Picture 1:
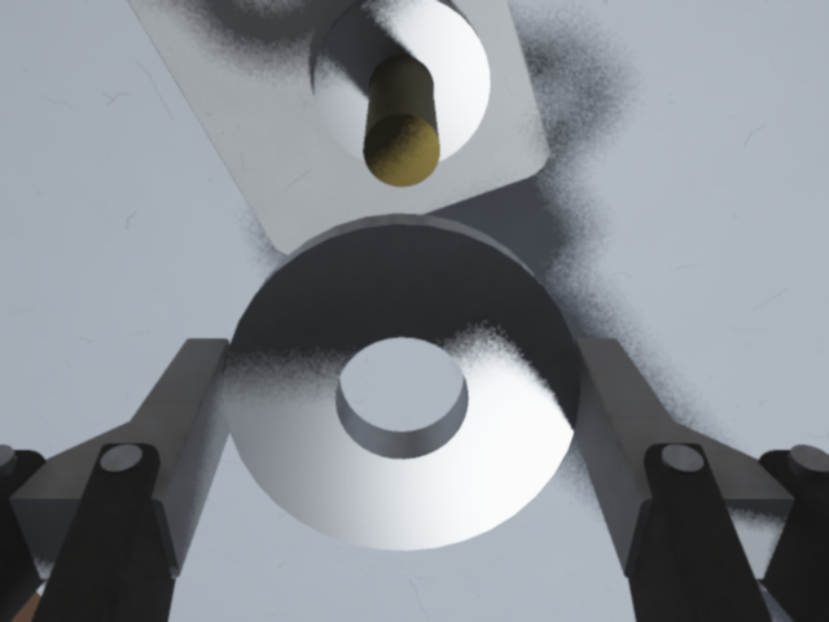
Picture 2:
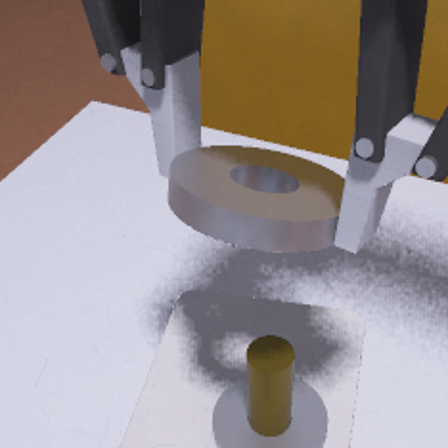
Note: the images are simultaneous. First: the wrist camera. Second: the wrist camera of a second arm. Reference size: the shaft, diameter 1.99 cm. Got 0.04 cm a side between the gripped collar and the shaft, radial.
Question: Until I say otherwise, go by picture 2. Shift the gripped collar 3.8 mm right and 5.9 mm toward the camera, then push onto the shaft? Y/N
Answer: No. That move goes the wrong way. Swing the gripped collar's rear end 10° left and 15° toward the camera, pivoting on its leading end. Move the gripped collar 3.8 mm right and 5.9 mm away from the camera. Then guide it straight on.
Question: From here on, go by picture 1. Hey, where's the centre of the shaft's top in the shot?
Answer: [401, 151]
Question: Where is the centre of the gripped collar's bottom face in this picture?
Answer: [401, 376]
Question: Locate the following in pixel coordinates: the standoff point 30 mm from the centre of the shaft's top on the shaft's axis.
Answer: [401, 206]
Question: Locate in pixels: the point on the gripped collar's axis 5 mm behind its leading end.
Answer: [402, 388]
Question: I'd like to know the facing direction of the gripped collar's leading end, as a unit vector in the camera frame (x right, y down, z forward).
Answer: [-0.01, -0.31, 0.95]
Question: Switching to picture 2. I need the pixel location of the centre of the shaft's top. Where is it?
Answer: [270, 353]
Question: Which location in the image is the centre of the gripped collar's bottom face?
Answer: [259, 209]
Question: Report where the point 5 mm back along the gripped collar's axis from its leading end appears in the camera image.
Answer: [262, 193]
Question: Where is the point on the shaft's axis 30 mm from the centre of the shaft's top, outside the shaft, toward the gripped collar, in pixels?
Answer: [270, 303]
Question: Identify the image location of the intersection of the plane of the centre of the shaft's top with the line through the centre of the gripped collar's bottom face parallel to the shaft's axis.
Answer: [261, 365]
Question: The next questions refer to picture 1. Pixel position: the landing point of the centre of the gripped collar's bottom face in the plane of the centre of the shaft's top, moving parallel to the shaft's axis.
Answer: [401, 177]
